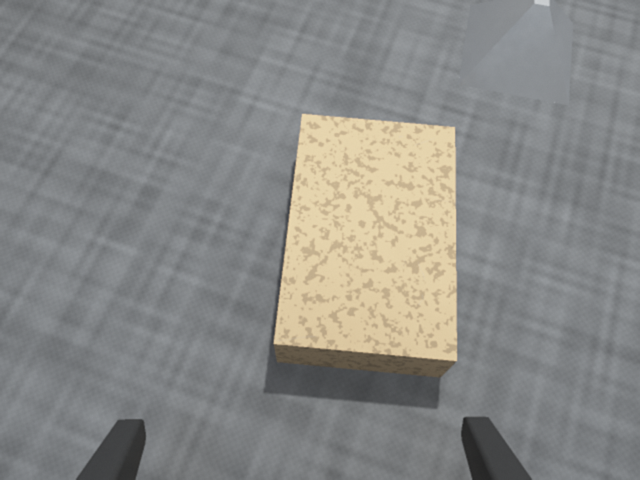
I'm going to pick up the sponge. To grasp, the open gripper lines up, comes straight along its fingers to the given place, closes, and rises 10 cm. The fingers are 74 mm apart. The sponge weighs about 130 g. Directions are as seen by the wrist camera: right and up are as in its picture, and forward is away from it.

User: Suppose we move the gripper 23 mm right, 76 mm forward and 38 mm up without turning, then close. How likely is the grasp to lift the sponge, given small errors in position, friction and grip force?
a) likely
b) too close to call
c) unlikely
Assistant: b

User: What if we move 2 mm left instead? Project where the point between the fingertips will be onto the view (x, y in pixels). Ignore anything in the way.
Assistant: [296, 427]
